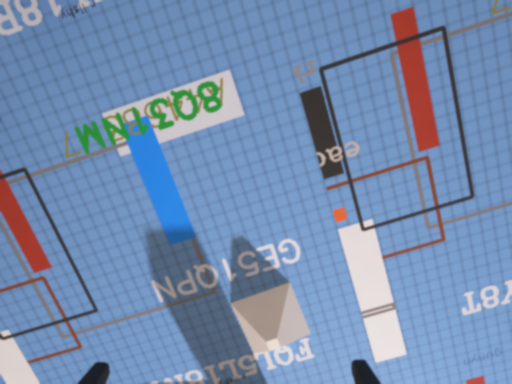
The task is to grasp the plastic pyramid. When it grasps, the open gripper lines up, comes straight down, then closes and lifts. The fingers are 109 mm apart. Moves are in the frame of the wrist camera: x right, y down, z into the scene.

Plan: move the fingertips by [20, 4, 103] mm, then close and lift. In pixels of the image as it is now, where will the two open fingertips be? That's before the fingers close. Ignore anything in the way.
[193, 305] and [342, 304]

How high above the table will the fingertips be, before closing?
12 mm

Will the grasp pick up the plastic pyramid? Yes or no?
No

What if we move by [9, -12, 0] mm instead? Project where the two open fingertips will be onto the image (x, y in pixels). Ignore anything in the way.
[128, 340] and [370, 338]

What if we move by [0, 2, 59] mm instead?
[148, 325] and [326, 323]

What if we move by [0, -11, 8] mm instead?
[116, 338] and [347, 335]

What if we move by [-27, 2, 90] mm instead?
[122, 308] and [278, 306]

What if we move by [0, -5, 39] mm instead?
[137, 325] and [333, 323]

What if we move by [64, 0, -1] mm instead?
[252, 369] and [495, 366]
